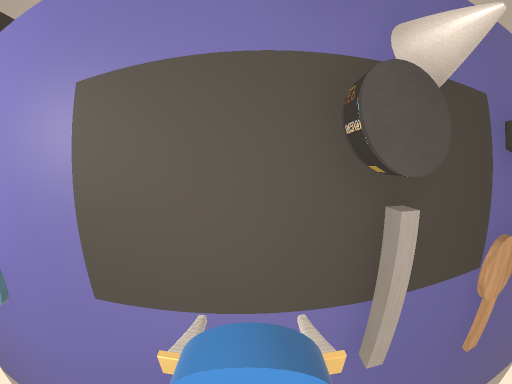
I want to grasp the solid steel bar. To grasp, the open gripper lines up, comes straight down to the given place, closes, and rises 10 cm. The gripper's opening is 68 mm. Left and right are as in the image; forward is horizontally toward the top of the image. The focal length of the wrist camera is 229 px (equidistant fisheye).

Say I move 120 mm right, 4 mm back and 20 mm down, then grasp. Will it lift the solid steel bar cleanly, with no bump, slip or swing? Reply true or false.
true
